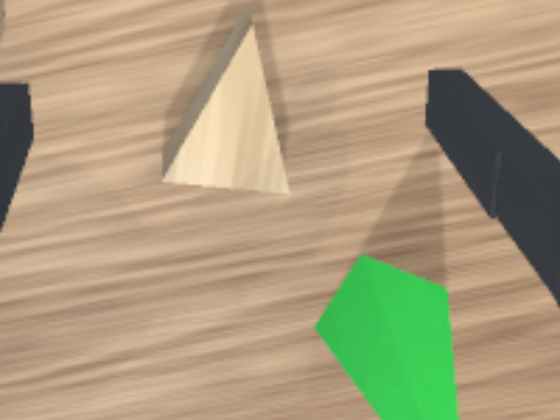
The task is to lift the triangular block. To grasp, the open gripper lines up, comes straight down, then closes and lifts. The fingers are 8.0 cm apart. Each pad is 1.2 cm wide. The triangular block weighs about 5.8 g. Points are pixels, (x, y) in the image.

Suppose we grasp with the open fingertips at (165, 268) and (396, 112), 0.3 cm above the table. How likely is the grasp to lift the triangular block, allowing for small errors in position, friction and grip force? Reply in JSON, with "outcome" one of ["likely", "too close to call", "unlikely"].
{"outcome": "too close to call"}
